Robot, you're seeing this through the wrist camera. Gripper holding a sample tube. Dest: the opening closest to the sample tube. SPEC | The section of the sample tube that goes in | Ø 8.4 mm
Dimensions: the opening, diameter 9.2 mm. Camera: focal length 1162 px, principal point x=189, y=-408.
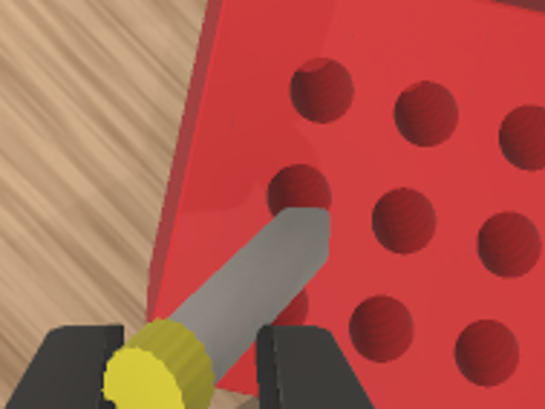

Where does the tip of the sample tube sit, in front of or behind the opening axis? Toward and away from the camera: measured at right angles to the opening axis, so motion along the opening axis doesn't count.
Behind
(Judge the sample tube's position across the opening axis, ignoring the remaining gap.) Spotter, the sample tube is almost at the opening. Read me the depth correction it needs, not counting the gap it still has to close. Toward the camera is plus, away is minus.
+2.4 mm
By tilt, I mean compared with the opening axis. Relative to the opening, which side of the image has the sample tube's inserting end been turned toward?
Right
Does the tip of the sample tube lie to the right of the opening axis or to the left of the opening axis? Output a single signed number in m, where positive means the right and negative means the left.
0.0028
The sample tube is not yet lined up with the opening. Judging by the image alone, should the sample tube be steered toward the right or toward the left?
Toward the left
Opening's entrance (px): x=299, y=197
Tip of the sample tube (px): x=323, y=216
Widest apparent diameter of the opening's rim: 66 px
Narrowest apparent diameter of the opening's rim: 64 px
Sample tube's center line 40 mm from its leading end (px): x=175, y=367
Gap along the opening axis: 0.0017 m
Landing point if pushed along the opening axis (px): x=321, y=210
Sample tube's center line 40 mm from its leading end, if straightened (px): x=366, y=399
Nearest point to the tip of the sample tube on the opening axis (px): x=300, y=202
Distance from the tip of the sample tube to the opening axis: 0.0037 m
